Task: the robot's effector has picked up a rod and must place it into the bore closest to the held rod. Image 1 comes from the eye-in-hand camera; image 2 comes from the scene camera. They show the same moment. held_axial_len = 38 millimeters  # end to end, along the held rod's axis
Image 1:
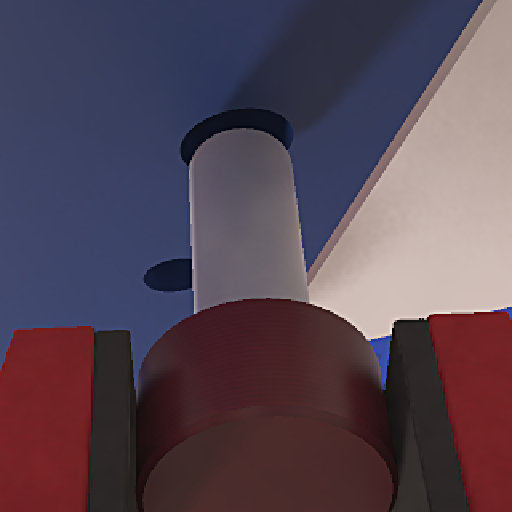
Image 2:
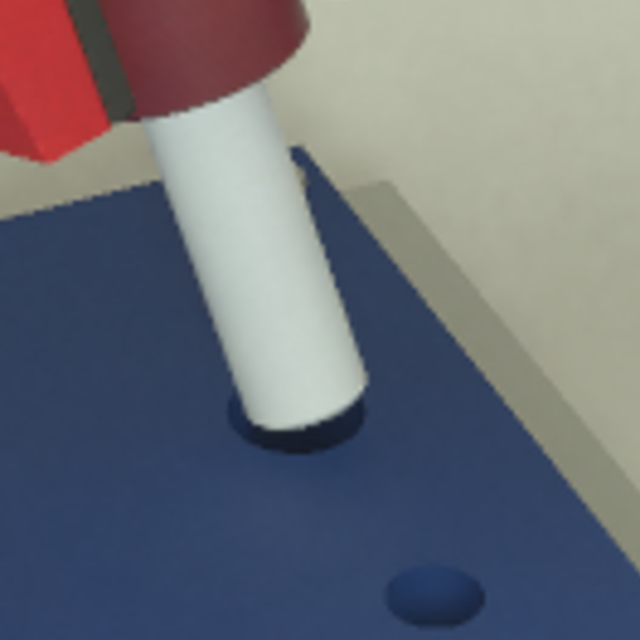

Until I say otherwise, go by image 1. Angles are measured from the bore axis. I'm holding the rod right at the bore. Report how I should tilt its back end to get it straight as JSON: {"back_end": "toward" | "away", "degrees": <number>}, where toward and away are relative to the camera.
{"back_end": "away", "degrees": 21.4}
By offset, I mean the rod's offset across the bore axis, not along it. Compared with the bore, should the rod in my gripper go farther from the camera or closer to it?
It should go closer to the camera.
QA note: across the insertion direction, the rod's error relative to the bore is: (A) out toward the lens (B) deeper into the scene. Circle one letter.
B
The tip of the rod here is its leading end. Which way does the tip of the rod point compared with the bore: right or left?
Right
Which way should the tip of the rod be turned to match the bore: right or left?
Left
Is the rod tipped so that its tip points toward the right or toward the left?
Its tip points toward the right.
